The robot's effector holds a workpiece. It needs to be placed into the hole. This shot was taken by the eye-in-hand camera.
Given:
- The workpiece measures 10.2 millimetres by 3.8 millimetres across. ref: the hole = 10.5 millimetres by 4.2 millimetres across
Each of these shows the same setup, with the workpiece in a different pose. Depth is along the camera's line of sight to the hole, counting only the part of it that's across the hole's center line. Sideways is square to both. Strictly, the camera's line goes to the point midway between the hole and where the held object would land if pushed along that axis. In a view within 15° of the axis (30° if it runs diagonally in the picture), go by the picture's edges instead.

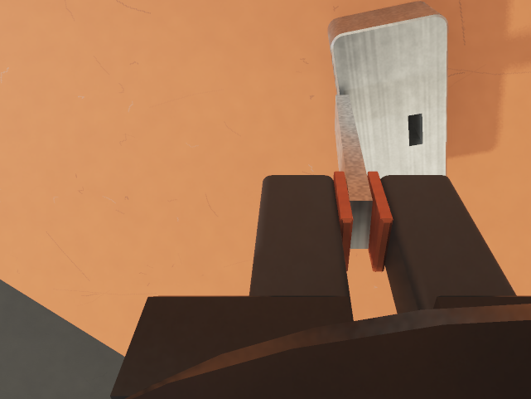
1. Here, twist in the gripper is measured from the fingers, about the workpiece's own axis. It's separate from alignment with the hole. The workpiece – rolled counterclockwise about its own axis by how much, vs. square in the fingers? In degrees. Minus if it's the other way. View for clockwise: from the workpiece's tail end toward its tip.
1
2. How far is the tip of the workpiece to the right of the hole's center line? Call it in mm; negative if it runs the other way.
-18.2
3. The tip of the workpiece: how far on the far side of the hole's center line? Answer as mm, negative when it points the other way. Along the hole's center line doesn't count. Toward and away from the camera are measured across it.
-16.0

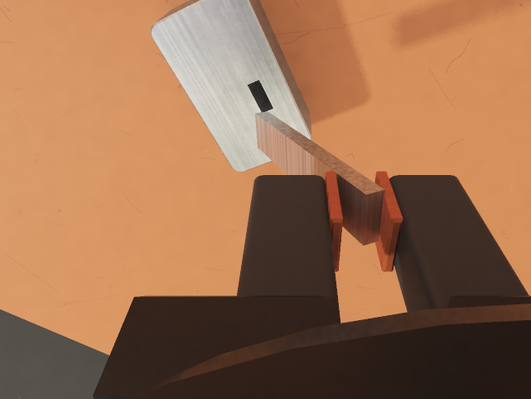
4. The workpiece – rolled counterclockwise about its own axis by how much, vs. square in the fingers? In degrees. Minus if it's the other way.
2
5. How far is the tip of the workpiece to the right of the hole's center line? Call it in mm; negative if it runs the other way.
2.2
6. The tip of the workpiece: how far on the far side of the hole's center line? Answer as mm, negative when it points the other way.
2.1

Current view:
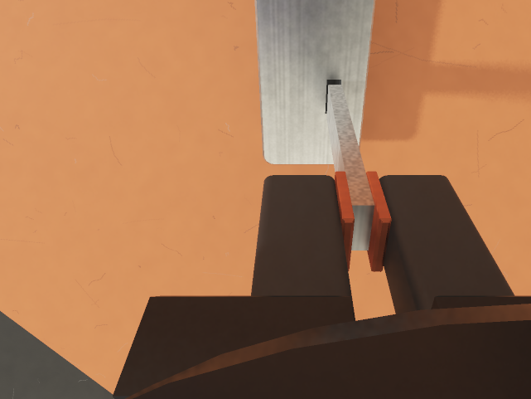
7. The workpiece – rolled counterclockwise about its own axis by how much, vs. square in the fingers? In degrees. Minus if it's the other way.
0
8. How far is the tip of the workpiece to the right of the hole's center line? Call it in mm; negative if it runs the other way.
0.0
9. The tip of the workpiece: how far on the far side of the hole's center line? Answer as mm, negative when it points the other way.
0.0

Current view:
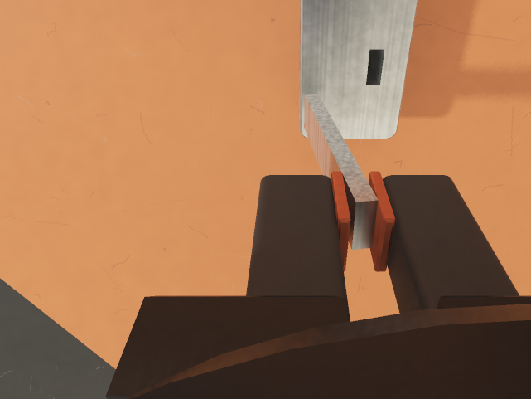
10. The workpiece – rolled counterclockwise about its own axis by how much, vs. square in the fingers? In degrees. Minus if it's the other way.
0
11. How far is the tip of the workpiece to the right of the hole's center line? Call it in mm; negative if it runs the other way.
-20.9
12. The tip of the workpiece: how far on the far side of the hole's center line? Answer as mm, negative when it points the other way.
4.1

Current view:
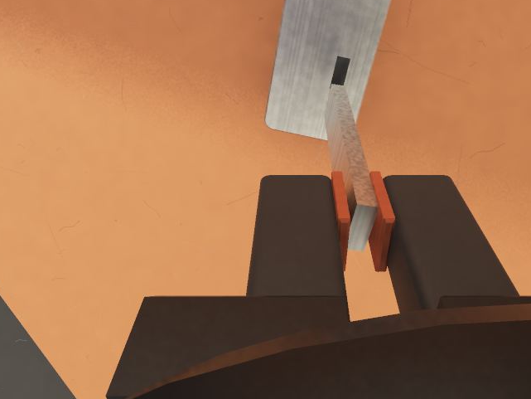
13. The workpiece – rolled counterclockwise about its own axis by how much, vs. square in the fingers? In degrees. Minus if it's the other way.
-9
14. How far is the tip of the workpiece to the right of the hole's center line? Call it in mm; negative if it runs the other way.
-2.0
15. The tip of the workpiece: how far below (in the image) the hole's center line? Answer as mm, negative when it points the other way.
4.1

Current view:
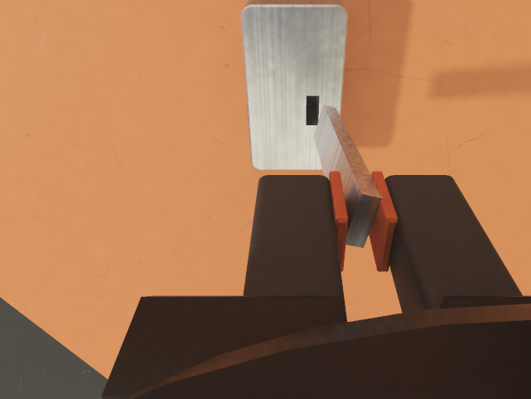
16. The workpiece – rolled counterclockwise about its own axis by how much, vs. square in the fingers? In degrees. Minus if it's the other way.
-15
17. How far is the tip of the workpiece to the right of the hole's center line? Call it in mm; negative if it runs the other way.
3.3
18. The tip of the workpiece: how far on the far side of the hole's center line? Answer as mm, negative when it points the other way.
-2.6

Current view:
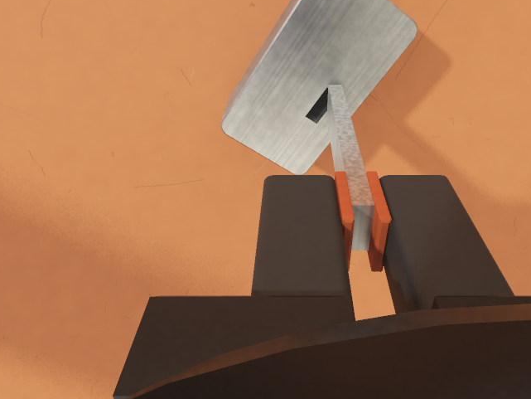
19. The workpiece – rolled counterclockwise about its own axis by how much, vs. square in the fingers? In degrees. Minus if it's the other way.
0
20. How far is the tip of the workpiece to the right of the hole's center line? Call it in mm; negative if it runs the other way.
3.7
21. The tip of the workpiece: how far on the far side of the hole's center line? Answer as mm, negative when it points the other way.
-0.3

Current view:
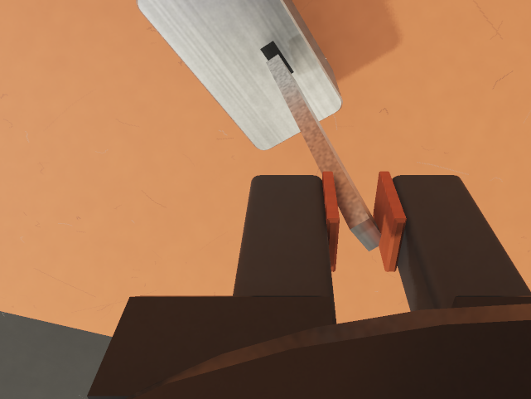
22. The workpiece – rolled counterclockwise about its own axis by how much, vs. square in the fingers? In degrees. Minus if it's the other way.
29
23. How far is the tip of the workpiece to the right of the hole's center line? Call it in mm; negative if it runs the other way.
0.8
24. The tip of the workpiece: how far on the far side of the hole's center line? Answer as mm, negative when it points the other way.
1.3
